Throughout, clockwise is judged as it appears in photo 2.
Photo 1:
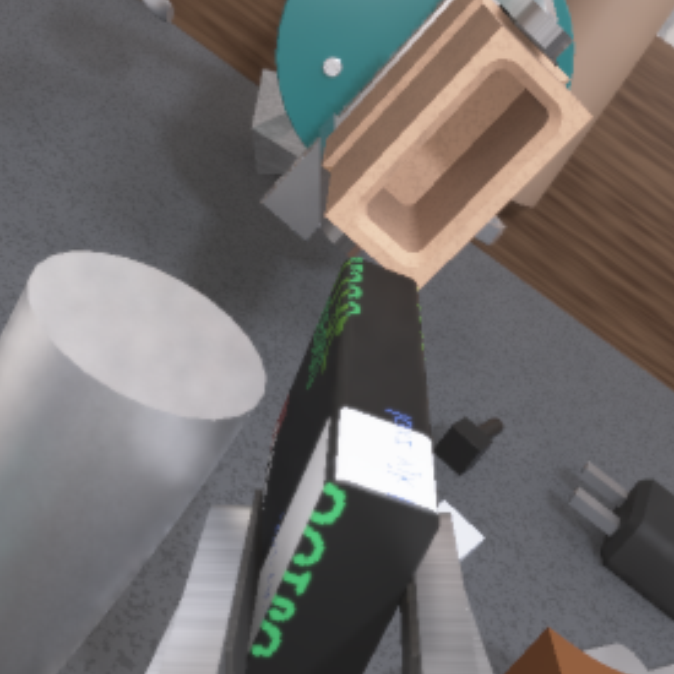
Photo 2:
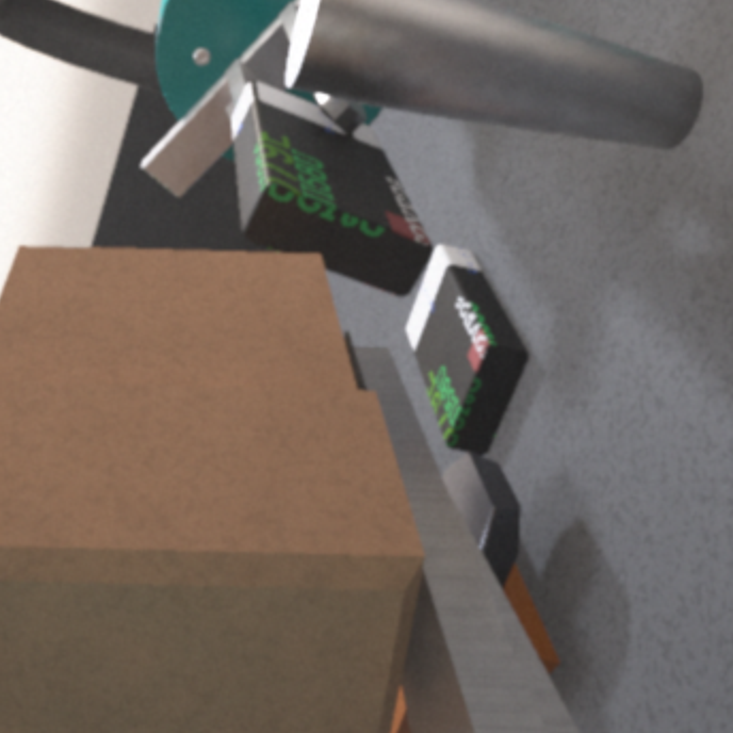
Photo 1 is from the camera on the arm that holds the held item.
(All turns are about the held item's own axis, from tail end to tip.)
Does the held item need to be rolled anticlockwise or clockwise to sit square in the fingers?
Clockwise
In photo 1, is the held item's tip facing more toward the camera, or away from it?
Away
